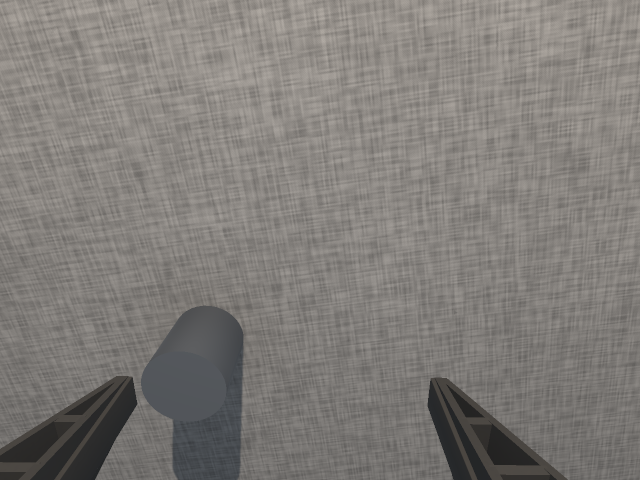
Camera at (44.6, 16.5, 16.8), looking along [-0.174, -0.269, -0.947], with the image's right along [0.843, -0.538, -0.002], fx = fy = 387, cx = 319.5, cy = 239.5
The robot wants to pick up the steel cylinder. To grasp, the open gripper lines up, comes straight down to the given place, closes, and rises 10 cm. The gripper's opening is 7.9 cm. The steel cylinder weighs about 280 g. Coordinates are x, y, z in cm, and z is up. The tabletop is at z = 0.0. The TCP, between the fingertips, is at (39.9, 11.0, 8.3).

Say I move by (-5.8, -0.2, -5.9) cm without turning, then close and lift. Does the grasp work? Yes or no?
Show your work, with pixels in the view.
Open fingertips: (99, 359) and (278, 360)
Their height above the table: 2.4 cm
Way in: clear.
The fingers overlap it by 1.4 cm from their tips.
Width at the pads: 3.4 cm
Once gripped, the pads press on it head-on.
Weight: about 280 g
Center of mass: (197, 359), 0.3 cm horizontally from the middle of where it's gripped
The pads can hold that.
Answer: Yes

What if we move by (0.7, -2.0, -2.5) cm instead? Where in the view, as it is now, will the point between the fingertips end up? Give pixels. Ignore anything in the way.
(338, 372)

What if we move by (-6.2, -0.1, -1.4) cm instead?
(133, 445)

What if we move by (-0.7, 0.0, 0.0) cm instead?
(260, 402)
